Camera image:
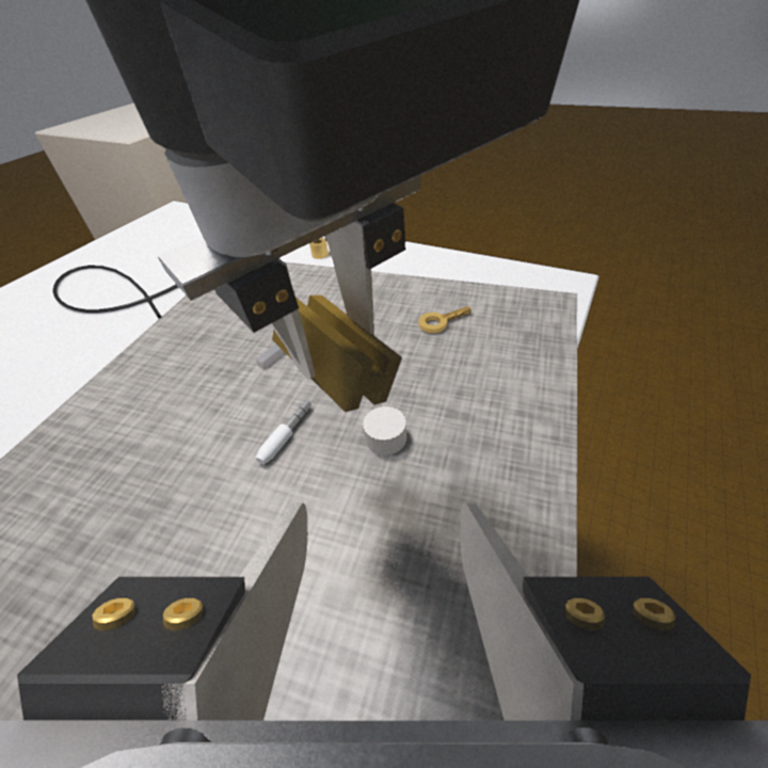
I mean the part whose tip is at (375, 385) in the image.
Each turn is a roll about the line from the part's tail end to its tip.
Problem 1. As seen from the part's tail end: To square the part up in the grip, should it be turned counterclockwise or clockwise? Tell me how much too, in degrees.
clockwise, 29°

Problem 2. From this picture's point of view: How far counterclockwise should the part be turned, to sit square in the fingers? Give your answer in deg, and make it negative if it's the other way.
29

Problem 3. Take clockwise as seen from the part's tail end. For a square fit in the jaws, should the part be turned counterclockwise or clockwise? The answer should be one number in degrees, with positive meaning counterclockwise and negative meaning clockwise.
-29

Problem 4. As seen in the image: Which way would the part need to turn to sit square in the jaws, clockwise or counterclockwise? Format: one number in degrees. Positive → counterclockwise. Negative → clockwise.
29
